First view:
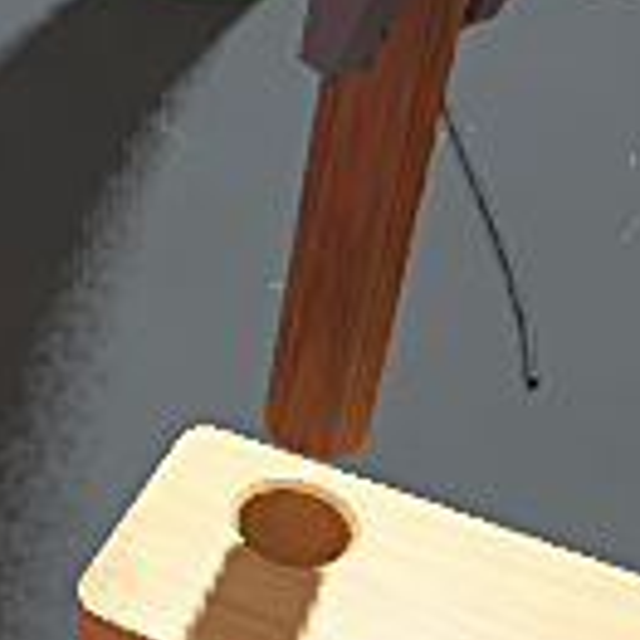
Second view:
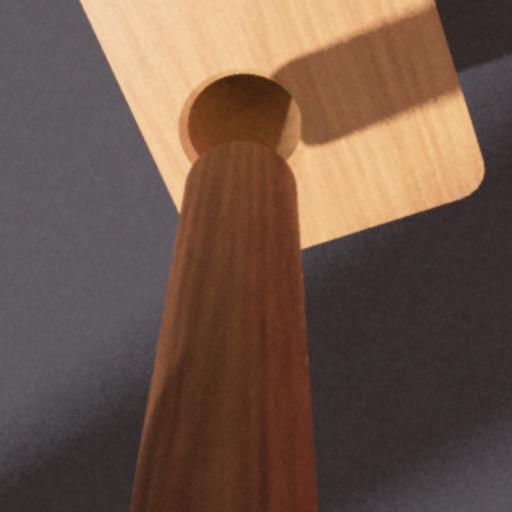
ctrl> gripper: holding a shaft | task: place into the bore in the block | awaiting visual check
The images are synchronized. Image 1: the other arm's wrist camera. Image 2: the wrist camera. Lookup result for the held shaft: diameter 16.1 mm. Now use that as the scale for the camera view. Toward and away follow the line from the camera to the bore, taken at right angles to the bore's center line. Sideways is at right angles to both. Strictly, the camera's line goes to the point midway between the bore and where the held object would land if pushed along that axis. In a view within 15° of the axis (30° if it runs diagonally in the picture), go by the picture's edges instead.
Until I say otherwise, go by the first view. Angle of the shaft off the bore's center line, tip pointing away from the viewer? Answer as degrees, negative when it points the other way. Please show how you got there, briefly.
If it were straight, the shaft would be seen about 51° from end-on
It's seen about 51° from end-on
Its rear end leans 51 - 51 = 0°
Final answer: 0
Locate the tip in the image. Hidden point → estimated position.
(314, 424)
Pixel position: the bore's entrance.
(294, 521)
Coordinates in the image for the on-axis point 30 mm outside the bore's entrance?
(321, 381)
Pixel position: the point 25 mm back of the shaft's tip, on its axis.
(340, 295)
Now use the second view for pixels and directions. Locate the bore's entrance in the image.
(244, 130)
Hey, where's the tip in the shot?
(241, 192)
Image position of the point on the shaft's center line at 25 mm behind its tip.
(235, 294)
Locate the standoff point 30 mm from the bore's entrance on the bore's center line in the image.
(239, 224)
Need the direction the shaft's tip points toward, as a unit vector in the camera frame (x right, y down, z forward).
[-0.02, -0.40, 0.92]
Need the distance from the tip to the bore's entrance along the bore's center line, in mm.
21.5 mm
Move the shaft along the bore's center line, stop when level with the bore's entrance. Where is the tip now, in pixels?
(244, 128)
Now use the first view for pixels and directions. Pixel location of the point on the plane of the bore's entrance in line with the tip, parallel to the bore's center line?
(295, 522)
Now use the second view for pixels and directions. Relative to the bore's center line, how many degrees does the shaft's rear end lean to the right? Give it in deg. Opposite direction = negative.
0
